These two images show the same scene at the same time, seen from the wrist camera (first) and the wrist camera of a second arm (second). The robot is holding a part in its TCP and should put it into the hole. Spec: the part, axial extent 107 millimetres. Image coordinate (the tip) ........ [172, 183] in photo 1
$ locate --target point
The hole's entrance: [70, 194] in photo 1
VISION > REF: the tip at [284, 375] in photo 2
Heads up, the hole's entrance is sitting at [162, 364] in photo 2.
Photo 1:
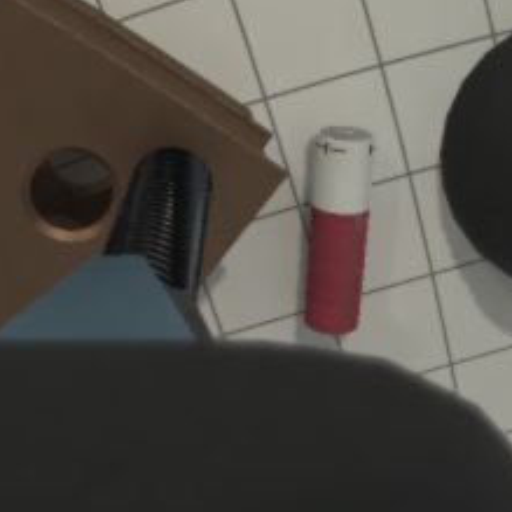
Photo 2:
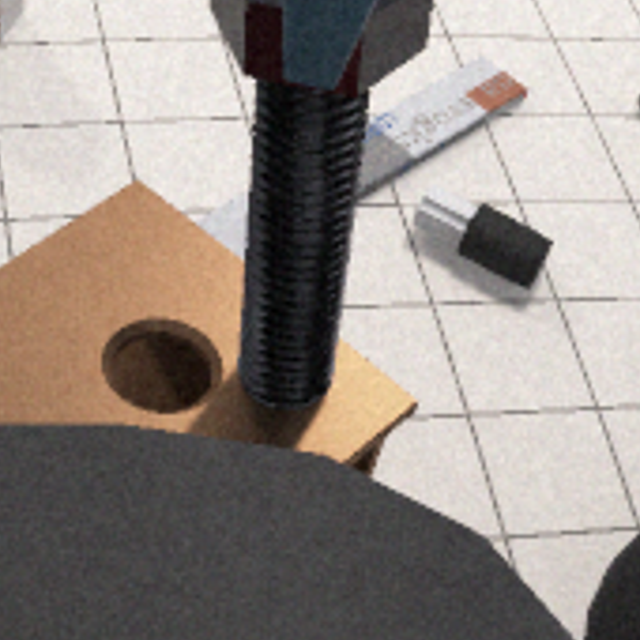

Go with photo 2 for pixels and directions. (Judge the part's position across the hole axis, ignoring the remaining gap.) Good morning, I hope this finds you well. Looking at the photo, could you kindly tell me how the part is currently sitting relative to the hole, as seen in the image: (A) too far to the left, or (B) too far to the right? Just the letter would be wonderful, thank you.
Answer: B
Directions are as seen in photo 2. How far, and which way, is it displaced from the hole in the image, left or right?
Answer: 24.9 mm right
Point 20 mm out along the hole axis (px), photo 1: [62, 224]
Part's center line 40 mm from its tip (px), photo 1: [155, 247]
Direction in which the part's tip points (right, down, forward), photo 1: [0.09, -0.55, 0.83]
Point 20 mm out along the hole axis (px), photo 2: [172, 300]
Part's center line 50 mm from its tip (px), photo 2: [302, 200]
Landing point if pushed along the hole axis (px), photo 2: [284, 378]
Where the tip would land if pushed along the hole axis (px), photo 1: [171, 181]
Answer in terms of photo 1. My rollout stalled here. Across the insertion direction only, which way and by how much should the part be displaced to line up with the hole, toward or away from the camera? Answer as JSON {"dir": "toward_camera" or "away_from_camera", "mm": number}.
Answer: {"dir": "away_from_camera", "mm": 6.8}
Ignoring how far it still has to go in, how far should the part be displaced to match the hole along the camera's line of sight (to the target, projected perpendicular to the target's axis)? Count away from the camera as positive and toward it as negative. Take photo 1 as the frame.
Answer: +6.8 mm
